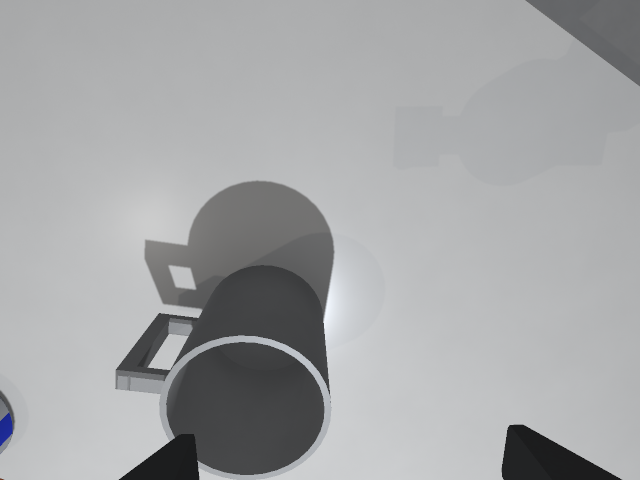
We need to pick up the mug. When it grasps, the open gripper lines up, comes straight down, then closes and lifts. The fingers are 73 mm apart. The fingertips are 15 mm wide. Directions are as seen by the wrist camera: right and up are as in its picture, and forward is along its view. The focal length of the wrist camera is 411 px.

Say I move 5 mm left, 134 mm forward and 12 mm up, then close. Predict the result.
A finger hits the mug on the way in.
